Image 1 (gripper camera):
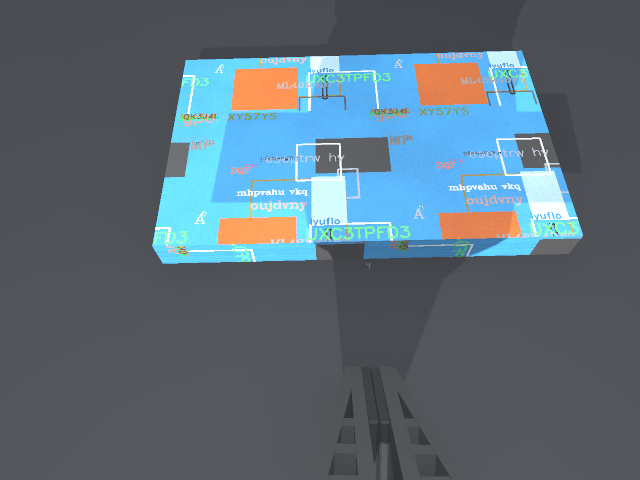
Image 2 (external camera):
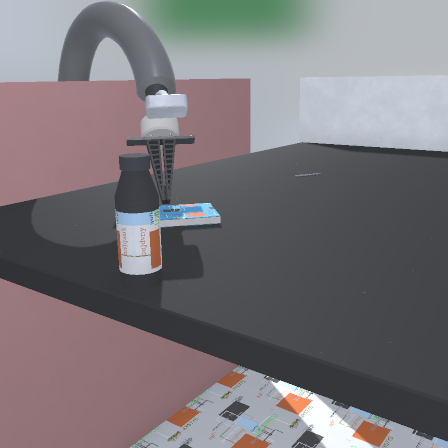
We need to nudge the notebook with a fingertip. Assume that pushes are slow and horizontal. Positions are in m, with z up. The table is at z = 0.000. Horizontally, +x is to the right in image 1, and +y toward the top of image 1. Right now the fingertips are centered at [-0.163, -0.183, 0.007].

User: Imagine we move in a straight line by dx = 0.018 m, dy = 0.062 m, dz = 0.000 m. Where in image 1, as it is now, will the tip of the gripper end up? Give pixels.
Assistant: [413, 204]

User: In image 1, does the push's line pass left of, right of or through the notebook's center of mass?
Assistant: Right of it

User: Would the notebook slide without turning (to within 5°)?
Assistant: No.
